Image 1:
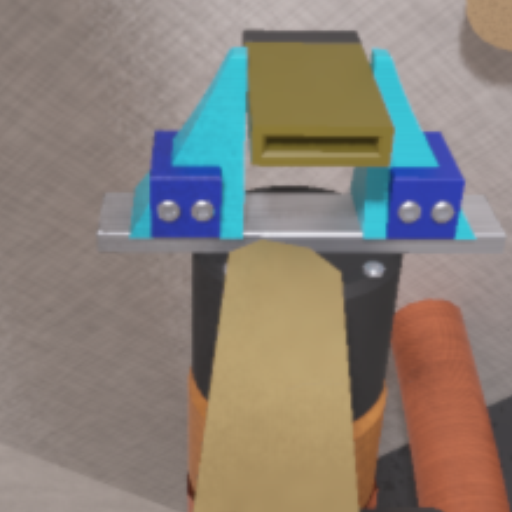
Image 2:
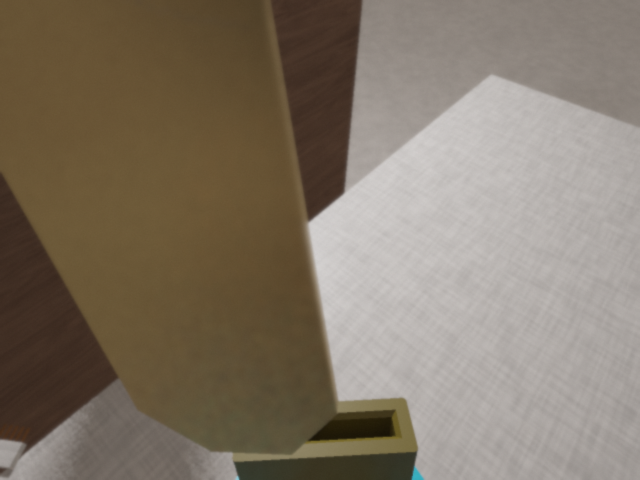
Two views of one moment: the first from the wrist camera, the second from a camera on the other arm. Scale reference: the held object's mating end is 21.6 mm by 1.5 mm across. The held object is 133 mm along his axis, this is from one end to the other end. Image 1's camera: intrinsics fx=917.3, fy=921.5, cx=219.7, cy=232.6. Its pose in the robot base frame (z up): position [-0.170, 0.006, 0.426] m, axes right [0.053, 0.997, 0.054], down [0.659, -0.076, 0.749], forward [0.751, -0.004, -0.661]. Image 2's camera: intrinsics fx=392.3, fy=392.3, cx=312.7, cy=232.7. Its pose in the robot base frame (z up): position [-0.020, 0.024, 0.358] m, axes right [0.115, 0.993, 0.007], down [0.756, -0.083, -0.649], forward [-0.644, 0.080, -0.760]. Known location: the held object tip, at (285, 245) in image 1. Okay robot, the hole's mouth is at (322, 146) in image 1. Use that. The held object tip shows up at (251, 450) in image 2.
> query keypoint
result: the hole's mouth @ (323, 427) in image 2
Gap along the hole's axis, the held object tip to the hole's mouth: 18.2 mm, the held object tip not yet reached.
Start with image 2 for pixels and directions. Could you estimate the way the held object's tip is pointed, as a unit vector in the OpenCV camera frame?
[0.14, 0.86, 0.49]
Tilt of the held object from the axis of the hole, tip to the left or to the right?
Right
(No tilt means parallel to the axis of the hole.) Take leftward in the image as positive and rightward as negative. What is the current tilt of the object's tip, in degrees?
-5°
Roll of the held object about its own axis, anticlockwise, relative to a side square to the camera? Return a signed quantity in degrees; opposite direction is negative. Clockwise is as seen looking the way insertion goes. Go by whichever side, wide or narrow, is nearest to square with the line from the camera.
-33
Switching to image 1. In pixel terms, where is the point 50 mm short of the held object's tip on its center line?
(280, 408)
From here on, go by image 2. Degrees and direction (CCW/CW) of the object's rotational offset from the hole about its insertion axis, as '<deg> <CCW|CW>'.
8 CW
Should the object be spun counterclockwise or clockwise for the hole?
Counterclockwise
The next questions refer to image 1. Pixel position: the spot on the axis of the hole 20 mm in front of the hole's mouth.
(333, 196)
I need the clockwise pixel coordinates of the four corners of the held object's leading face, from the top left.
(261, 239), (309, 248), (308, 251), (261, 242)
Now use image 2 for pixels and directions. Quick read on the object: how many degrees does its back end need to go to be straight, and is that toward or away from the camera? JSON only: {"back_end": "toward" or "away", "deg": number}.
{"back_end": "toward", "deg": 5}
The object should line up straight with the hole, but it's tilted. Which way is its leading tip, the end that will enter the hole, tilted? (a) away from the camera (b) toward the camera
b
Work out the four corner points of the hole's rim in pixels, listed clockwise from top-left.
(254, 421), (392, 414), (396, 433), (252, 441)
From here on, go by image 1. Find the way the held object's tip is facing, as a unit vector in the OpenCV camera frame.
[0.08, -0.48, 0.88]
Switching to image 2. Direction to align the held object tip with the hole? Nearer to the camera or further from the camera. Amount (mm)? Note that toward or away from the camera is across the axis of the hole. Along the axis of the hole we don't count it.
Further, 11 mm
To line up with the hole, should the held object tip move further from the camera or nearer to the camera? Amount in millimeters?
Further, 11 mm
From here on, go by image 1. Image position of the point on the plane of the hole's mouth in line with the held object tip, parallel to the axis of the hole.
(278, 198)
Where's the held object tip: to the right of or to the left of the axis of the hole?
Left
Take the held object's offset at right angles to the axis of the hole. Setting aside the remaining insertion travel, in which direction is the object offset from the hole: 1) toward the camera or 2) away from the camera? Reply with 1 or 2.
2
